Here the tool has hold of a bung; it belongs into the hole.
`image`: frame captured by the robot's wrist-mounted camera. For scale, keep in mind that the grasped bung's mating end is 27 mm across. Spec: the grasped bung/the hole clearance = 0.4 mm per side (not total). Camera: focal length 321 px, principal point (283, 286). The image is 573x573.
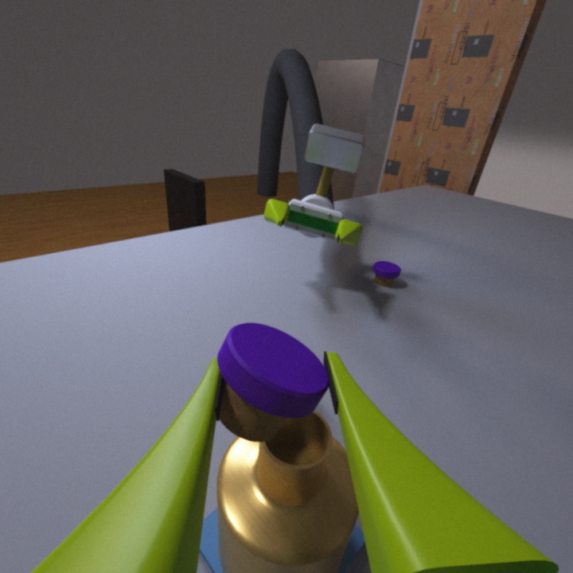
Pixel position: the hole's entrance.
(296, 433)

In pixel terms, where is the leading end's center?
(247, 412)

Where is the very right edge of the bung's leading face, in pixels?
(278, 426)

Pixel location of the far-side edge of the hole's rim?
(297, 406)

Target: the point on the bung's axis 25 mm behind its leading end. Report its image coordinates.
(278, 357)

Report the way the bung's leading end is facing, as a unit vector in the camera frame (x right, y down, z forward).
[-0.45, 0.85, 0.27]

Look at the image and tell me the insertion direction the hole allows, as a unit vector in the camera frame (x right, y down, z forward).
[-0.08, 0.87, 0.49]

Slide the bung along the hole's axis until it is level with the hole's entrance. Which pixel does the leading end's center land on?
(245, 452)

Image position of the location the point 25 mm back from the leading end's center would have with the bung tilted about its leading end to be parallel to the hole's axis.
(249, 359)

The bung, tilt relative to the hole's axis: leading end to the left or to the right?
Left

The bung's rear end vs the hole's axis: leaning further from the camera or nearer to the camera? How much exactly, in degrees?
Further, 13 deg

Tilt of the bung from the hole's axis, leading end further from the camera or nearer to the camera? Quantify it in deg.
Nearer, 13 deg

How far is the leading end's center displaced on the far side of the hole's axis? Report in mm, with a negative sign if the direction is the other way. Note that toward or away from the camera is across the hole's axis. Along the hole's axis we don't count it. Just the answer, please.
-11

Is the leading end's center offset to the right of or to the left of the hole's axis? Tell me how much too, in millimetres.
Left, 20 mm

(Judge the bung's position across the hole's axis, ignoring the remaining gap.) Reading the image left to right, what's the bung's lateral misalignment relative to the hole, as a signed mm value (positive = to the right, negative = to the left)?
-20 mm
